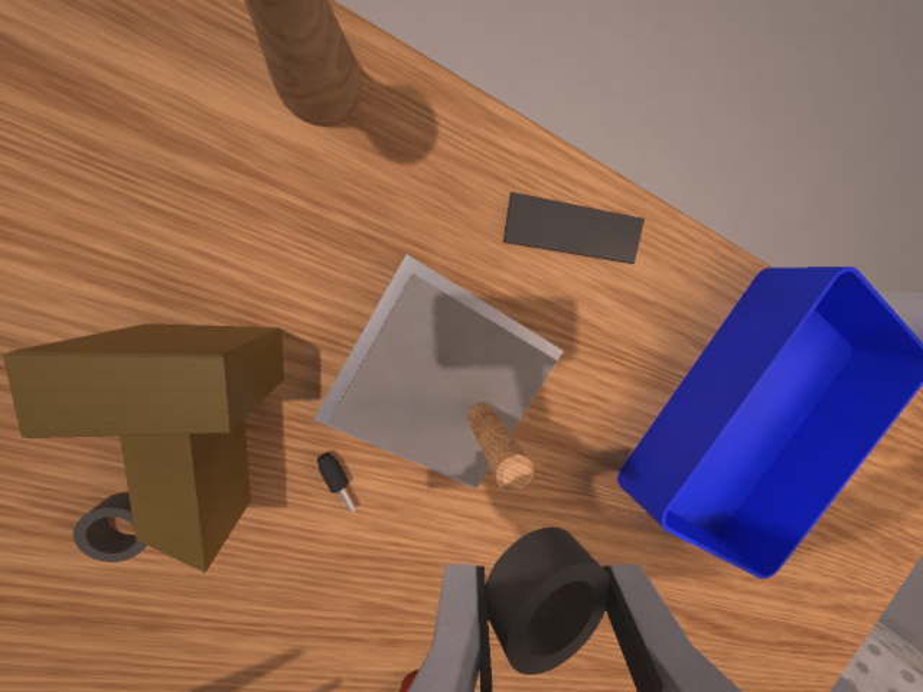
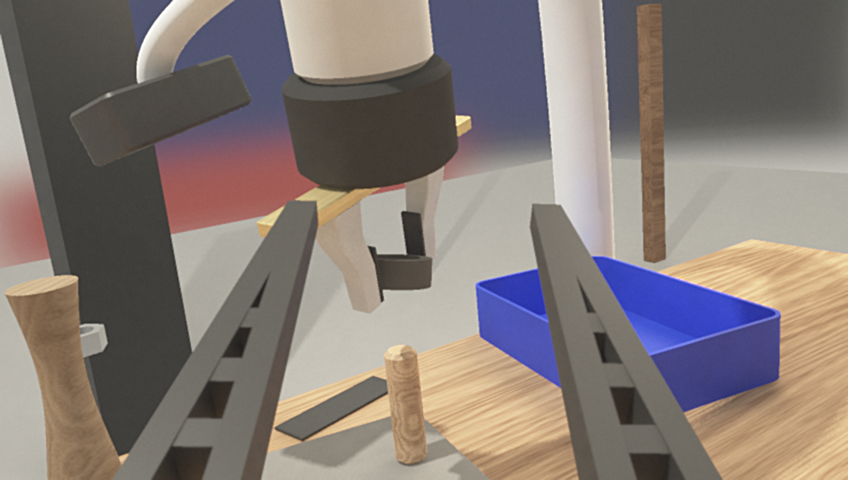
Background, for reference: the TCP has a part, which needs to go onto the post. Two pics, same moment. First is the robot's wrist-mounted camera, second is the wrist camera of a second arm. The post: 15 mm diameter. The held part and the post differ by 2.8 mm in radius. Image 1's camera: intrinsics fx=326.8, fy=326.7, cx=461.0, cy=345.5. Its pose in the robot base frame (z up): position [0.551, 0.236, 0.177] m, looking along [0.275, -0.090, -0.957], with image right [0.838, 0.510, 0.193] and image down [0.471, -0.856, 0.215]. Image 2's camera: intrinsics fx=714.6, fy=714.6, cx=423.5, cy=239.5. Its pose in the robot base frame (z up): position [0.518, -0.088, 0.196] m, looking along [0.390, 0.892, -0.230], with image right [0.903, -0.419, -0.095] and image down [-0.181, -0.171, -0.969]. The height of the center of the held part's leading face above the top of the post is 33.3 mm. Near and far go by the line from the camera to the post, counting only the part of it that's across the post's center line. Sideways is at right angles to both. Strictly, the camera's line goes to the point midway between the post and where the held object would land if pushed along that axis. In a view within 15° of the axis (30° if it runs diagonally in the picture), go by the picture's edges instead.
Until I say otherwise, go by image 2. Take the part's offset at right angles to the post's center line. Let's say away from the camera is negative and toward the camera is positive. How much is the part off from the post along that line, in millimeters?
+10.6 mm
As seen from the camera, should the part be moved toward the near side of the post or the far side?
far
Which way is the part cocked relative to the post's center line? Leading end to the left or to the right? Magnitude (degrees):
Left, 8°
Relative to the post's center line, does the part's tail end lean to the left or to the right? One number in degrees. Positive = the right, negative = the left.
8
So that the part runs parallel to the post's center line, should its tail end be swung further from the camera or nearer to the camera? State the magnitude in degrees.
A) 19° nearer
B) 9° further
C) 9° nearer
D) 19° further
C
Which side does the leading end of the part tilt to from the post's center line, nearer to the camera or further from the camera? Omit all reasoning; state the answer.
Nearer
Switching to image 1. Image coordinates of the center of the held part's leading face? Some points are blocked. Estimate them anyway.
(532, 576)
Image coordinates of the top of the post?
(517, 476)
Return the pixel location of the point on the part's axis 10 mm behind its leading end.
(556, 610)
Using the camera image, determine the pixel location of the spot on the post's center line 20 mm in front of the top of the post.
(539, 514)
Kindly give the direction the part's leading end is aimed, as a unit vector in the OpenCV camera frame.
[-0.39, -0.22, 0.89]
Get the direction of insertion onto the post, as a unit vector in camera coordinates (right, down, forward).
[-0.19, -0.22, 0.96]
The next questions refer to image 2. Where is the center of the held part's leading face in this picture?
(395, 285)
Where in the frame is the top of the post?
(400, 349)
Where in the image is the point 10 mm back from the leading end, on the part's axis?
(396, 262)
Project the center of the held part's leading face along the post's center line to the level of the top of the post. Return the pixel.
(403, 358)
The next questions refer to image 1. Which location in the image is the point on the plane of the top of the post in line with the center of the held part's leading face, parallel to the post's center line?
(496, 496)
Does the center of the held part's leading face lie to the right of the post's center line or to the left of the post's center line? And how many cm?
Left, 1.01 cm
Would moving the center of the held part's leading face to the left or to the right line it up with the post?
Right
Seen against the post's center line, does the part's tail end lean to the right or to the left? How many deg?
Right, 10°
